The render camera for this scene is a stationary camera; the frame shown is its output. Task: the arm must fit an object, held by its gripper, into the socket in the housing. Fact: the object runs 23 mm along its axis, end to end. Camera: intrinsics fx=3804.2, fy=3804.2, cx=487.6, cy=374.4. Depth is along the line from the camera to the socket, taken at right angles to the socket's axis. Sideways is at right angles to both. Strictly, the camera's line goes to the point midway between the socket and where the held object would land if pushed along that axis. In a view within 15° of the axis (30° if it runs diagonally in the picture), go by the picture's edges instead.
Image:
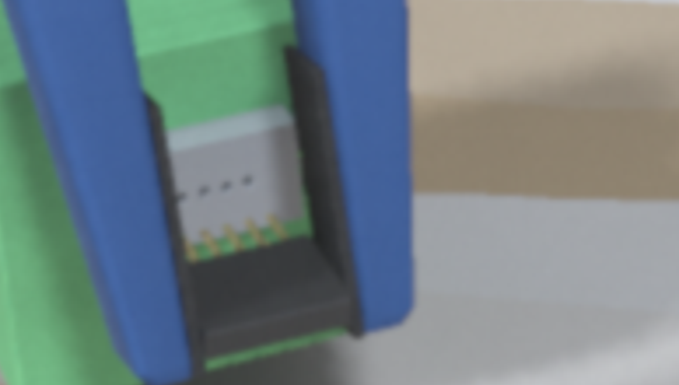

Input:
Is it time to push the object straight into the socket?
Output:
Yes. It's lined up and straight, so guide it straight in.
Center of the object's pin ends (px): (215, 229)
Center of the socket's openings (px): (193, 195)
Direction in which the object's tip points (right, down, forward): [-0.36, -0.49, 0.79]
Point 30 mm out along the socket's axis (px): (277, 325)
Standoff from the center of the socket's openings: 8.1 mm
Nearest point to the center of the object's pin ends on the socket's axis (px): (215, 229)
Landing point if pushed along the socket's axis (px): (193, 195)
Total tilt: 0 degrees
